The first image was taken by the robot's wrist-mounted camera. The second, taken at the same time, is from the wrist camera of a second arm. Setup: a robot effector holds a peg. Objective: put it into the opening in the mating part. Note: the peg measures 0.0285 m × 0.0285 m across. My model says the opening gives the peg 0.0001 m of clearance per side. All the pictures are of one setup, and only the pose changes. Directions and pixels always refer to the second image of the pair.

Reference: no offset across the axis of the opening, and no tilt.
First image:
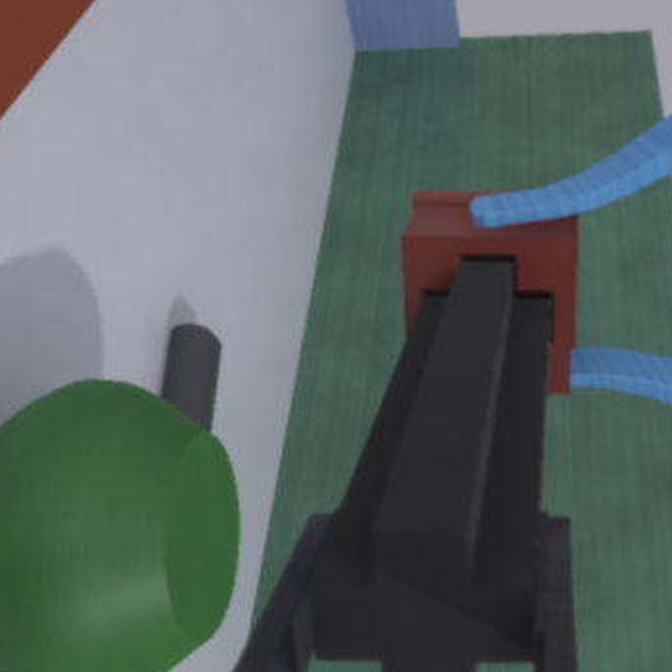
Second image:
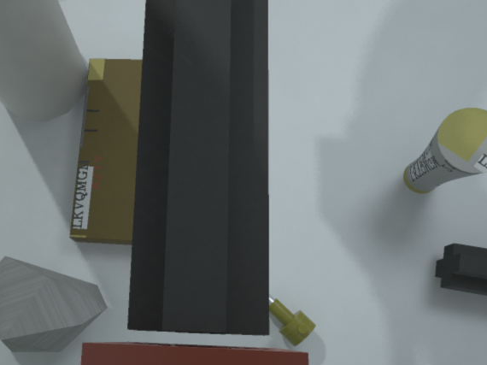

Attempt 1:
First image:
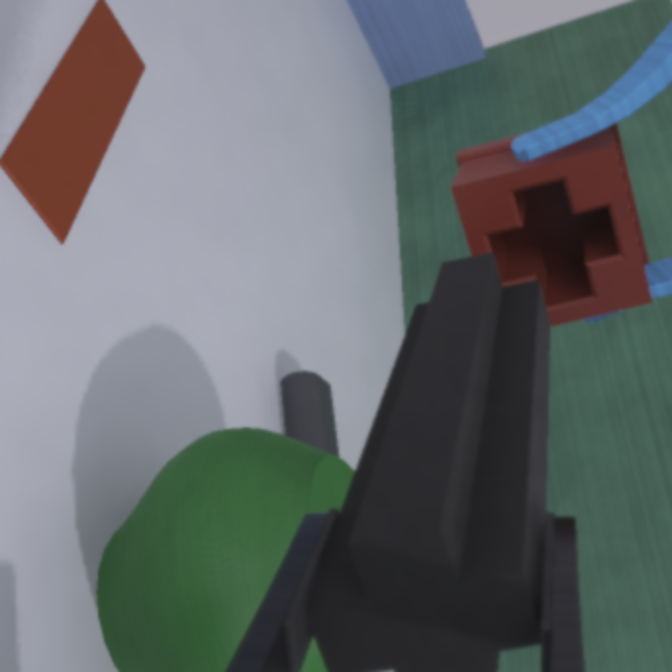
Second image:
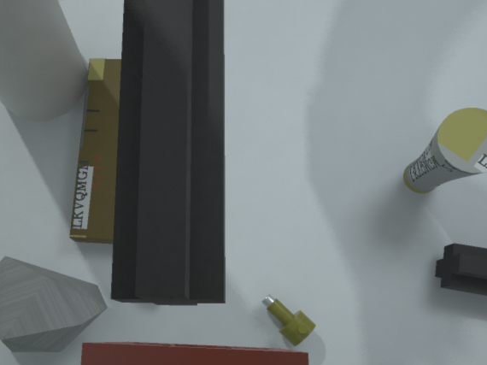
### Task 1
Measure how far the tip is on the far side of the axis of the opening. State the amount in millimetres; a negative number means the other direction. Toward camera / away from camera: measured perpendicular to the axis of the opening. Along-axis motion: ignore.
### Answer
19.4
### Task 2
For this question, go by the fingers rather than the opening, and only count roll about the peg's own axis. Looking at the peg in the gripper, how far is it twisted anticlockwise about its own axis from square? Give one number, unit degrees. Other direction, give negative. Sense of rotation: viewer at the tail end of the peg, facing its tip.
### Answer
13
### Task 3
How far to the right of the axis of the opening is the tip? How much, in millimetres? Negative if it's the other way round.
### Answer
-7.0
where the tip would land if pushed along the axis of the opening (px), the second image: (168, 343)
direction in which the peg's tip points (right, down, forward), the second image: [-0.02, 0.98, -0.19]
